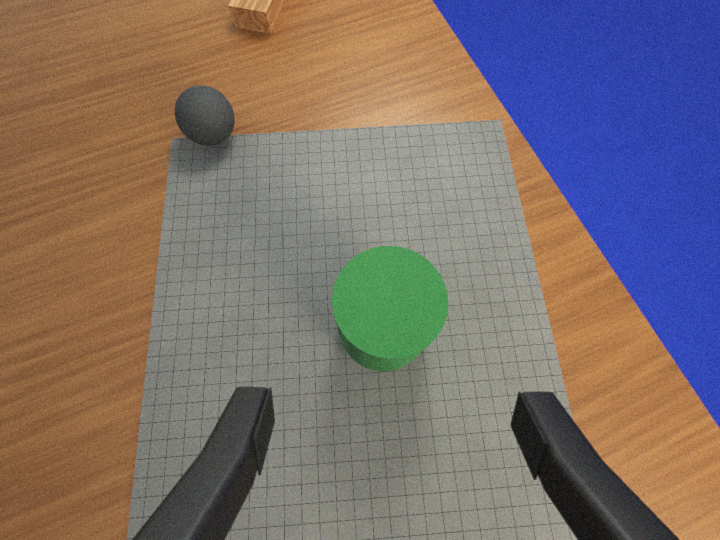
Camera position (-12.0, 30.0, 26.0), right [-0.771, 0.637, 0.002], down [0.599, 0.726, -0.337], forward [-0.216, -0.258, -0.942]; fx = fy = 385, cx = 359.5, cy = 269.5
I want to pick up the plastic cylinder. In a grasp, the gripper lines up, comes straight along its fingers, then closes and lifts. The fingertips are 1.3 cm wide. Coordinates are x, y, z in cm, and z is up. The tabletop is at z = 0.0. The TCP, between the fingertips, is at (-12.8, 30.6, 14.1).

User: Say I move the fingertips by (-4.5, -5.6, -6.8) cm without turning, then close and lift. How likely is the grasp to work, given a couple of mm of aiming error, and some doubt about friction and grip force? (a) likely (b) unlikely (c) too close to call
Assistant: b
